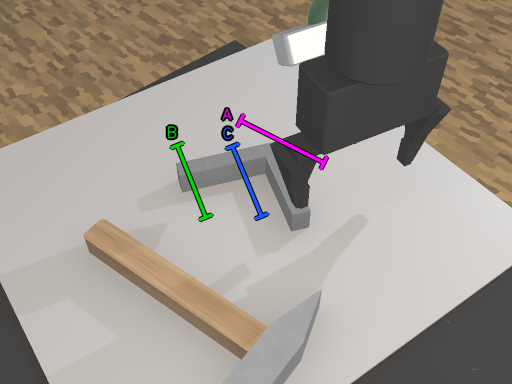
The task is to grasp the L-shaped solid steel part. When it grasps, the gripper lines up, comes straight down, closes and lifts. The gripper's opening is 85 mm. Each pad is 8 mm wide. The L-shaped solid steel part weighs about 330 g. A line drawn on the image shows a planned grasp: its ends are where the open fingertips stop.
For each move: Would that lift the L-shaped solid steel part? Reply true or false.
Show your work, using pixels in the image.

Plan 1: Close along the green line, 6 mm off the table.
Open fingertips: [177, 145] and [205, 217]
Way in: clear.
The fingers overlap it by 13 mm from their tips.
Width at the pads: 14 mm
Once gripped, the pads press on it head-on.
Weight: about 330 g
Center of mass: [253, 176], 52 mm horizontally from the middle of where it's gripped
The pads can hold that.
Answer: true
